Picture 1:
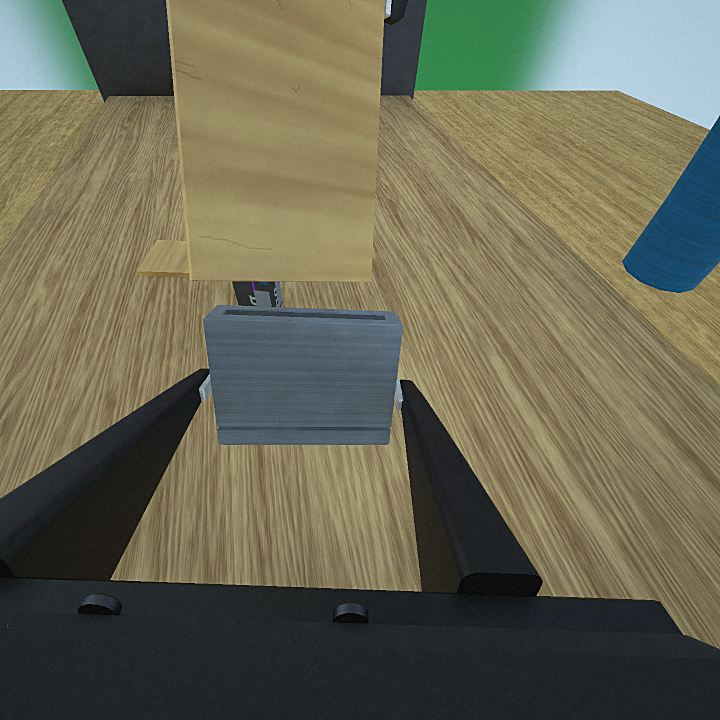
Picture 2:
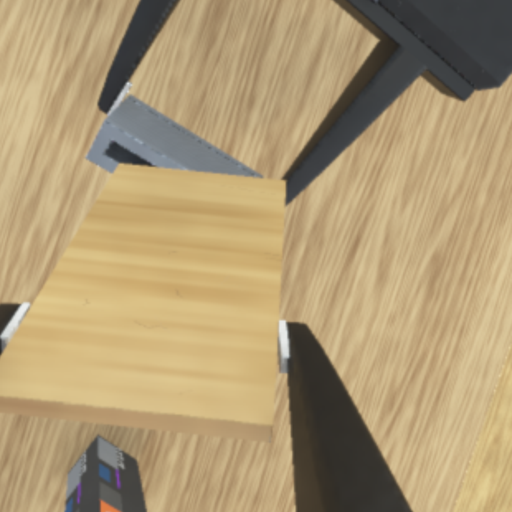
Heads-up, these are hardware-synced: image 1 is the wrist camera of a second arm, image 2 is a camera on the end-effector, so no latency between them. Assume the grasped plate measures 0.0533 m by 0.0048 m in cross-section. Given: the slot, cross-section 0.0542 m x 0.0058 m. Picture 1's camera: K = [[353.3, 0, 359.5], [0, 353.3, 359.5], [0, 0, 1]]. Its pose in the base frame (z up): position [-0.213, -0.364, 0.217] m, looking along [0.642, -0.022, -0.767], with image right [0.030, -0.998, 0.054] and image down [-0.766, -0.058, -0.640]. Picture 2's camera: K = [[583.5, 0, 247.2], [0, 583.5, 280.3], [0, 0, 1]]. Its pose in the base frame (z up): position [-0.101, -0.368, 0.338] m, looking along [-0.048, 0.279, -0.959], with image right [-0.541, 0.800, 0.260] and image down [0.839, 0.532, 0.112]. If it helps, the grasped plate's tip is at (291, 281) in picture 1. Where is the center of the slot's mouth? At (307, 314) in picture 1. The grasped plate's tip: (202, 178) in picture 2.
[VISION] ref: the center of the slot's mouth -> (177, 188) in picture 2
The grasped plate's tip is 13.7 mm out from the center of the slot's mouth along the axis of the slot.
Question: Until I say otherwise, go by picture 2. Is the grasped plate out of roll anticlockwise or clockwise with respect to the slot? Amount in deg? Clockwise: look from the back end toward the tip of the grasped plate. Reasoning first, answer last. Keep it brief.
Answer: Across its tip, its midline runs from (119, 170) to (285, 187)
Matched to the slot, that would run from (127, 134) to (271, 220)
So it's rolled about 28° anticlockwise
=> 28° anticlockwise

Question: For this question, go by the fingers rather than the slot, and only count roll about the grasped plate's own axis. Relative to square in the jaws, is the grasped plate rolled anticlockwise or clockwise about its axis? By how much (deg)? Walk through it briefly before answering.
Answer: Across its tip, its midline runs from (119, 170) to (285, 187)
Square in the fingers, that would run from (119, 169) to (285, 187)
So it's rolled about 0°
=> 0°

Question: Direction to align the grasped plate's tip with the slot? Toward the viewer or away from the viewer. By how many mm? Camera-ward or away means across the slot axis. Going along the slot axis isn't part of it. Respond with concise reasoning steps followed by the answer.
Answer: Picture 2: tip at (202, 178), slot at (177, 188)
Picture 1: tip at (291, 281), slot at (307, 314)
Let g be the gap along the axis, d the offset away from picture 2's camera, and s the offset to the right in picture 2
s ≈ 6.9 mm
In picture 2 it looks -5.5 mm out along the axis: 0.33 g + 0.94 d - 0.05 s = -5.5
In picture 1 it looks 9.5 mm out along the axis: 0.95 g + 0.3 d - 0.06 s = 9.5
Solving: g = 13.7 mm, d = -10.3 mm
=> 10.3 mm away

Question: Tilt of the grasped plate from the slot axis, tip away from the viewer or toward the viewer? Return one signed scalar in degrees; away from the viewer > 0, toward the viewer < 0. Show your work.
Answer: Tip at (202, 178)
50 mm back along its center line: (174, 266)
If it were straight, that would be at (188, 241)
The difference has a component of 28.8 px away from the viewer
At about 3.66 px/mm, that's 28.8 / 3.66 = 7.9 mm
Its back end leans asin(7.9 / 50) = 9° that way, so its tip points toward the viewer
=> -9

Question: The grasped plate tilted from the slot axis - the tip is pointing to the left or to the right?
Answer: right
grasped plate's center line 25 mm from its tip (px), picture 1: (290, 187)
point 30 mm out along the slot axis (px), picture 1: (306, 219)
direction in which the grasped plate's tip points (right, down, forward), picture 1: [-0.04, 0.96, 0.27]
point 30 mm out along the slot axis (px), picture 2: (167, 220)
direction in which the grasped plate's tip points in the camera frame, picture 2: [0.08, -0.58, 0.81]
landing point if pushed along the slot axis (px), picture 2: (204, 166)
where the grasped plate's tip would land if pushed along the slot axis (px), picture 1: (291, 325)

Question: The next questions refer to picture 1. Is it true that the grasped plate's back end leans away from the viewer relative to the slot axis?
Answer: yes
